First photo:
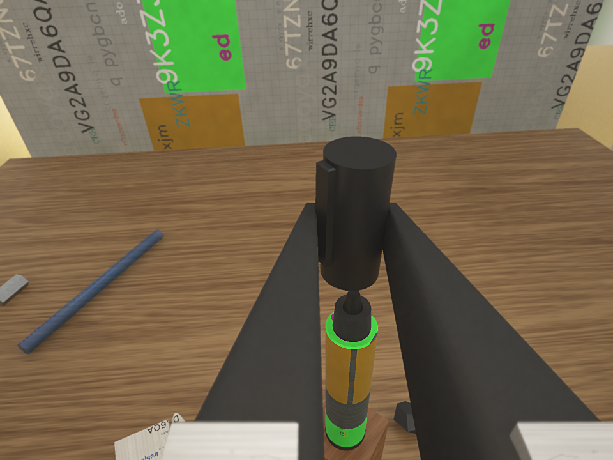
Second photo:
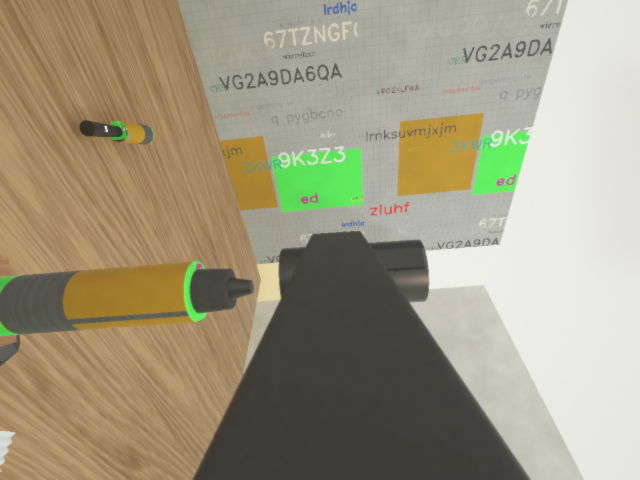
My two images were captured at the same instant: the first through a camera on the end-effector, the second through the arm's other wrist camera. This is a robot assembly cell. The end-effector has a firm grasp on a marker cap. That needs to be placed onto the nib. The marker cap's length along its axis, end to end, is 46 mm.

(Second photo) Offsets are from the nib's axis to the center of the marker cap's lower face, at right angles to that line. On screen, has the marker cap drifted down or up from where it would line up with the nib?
Up
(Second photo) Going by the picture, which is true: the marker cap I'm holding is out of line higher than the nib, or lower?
higher
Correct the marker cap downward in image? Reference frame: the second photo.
Yes
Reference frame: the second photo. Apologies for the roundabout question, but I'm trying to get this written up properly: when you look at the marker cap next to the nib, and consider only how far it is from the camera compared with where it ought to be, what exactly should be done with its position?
Move it farther from the camera
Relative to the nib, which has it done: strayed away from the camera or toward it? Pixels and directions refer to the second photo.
toward
